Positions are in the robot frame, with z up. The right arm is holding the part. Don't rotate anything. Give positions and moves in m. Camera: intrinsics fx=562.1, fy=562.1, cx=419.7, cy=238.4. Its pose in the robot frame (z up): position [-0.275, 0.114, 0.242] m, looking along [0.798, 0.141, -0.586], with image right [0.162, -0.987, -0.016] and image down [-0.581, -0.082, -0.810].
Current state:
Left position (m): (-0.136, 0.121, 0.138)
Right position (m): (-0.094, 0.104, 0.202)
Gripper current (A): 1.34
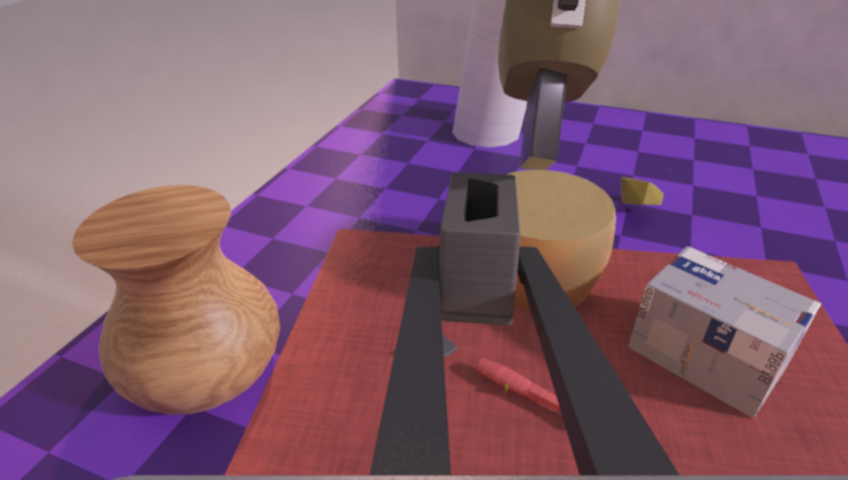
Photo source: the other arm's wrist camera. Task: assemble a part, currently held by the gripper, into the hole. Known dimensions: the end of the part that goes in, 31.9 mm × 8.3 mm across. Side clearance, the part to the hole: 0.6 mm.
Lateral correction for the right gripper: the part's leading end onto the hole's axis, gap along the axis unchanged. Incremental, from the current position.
(-0.012, 0.015, 0.002)
